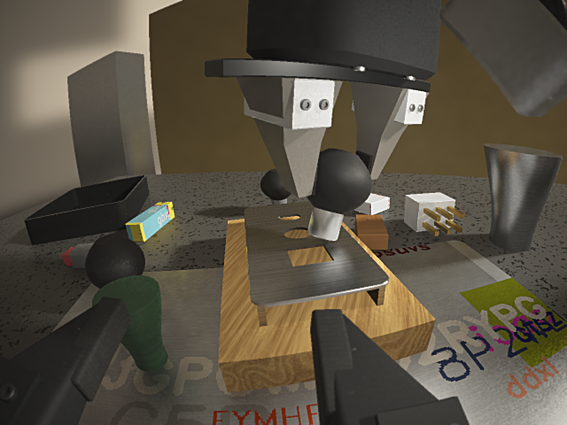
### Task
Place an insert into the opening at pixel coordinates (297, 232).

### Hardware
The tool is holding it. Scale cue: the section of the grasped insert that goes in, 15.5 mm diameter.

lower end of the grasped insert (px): (322, 236)
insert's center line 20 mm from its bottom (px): (332, 197)
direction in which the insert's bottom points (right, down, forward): [-0.24, 0.97, 0.11]
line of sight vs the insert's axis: 81°
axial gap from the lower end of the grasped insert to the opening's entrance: 4.3 mm
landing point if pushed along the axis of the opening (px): (322, 244)
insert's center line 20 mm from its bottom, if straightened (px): (321, 197)
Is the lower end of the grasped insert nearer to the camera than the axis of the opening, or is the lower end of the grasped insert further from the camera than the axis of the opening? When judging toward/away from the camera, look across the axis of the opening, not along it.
nearer
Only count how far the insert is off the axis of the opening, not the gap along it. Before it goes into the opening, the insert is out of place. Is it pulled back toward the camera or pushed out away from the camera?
Pulled back
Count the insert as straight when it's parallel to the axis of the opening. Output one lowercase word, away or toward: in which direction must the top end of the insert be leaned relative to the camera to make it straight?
toward
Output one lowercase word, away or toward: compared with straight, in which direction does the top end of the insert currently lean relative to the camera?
away
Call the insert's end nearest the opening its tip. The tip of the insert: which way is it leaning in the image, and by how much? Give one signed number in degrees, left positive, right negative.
17°
